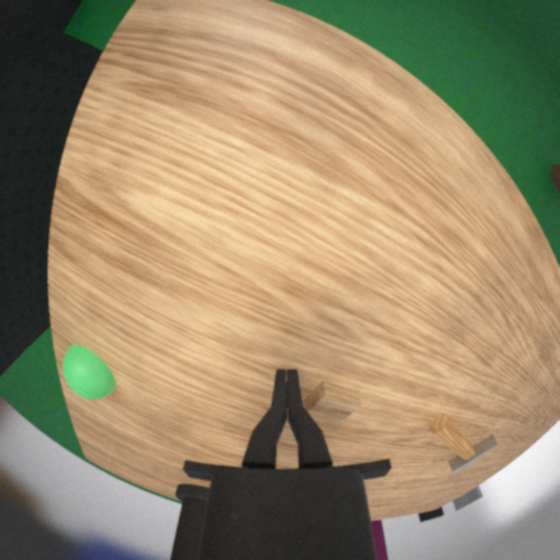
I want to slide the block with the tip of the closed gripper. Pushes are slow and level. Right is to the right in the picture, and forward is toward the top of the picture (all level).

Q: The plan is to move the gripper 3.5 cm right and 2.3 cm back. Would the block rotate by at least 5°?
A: Yes.

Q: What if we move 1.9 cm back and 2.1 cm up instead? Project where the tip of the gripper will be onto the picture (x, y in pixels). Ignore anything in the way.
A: [286, 423]
